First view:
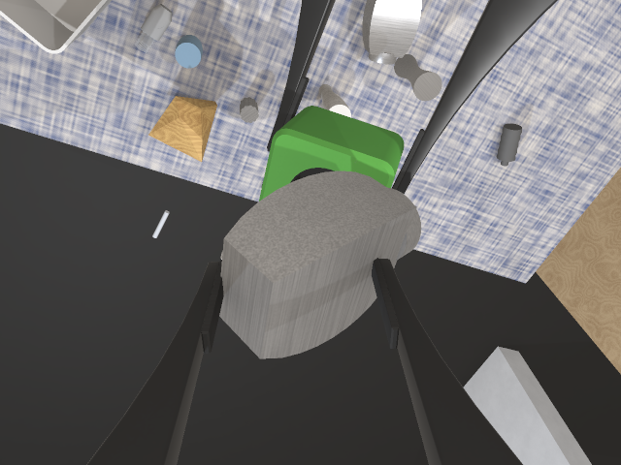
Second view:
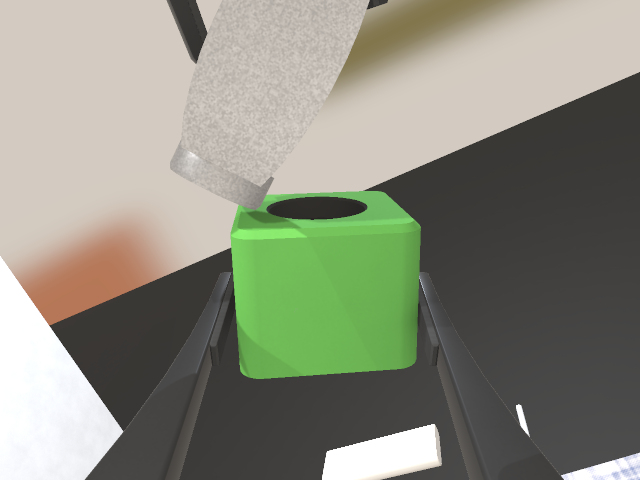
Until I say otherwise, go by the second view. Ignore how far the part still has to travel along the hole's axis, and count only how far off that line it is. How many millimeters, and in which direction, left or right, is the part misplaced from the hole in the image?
27.6 mm, left
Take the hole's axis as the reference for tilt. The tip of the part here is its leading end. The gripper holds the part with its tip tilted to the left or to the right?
The tip is tilted to the left.
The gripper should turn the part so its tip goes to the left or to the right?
So the tip goes to the right.
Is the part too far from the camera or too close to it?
Too close to the camera, by 6.1 mm.
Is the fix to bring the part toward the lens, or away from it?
Away from the lens, 6.1 mm.
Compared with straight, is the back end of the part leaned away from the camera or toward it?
Away from the camera
